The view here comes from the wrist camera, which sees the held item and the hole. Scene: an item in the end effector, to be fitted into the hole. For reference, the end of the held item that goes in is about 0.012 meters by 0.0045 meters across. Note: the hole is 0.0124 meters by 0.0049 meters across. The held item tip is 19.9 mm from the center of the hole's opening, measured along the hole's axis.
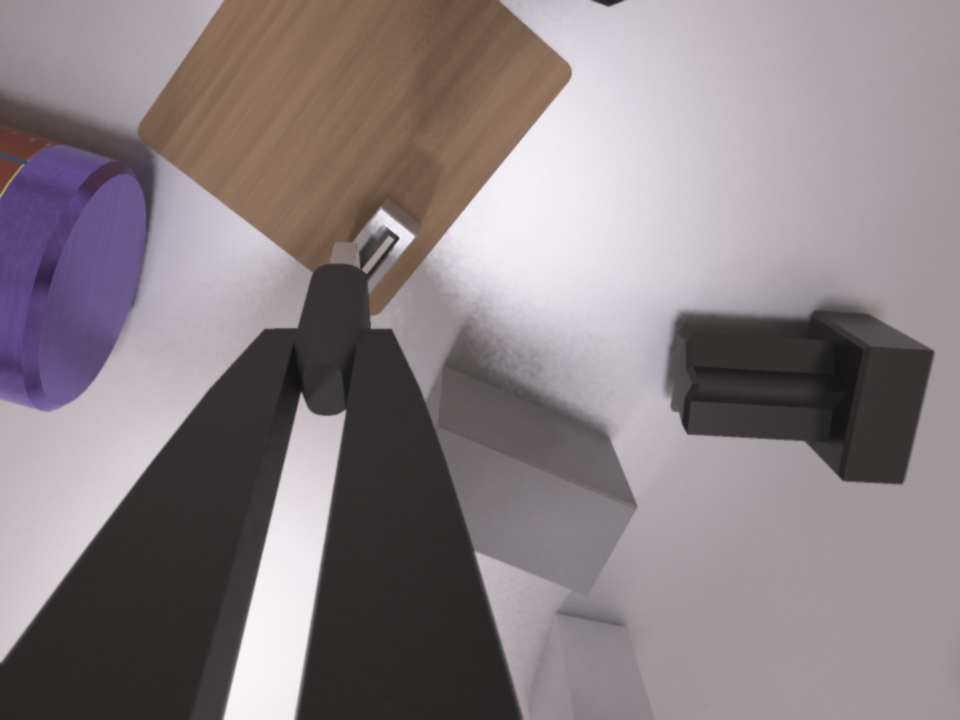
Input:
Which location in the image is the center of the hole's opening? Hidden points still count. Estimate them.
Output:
[374, 252]
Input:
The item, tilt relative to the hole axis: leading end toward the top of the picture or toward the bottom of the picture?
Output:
Up
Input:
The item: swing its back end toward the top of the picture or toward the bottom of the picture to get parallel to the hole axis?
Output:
Up
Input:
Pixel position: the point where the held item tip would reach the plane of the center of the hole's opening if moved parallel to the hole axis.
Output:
[360, 251]
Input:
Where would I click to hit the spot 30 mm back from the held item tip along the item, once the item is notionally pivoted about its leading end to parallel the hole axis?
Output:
[324, 307]
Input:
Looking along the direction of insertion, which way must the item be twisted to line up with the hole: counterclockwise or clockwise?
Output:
clockwise
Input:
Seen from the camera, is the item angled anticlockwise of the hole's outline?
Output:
Yes
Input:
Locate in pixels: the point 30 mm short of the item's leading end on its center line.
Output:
[329, 362]
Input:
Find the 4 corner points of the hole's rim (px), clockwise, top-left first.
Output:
[382, 223], [400, 237], [365, 281], [347, 267]
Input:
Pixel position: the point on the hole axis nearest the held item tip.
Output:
[363, 271]
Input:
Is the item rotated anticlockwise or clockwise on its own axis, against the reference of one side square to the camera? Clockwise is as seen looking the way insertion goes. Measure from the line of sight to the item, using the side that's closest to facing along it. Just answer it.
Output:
Anticlockwise
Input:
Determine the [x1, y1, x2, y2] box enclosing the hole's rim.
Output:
[347, 223, 400, 281]
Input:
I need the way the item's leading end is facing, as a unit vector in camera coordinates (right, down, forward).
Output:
[-0.02, -0.59, 0.81]
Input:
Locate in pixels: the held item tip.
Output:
[348, 269]
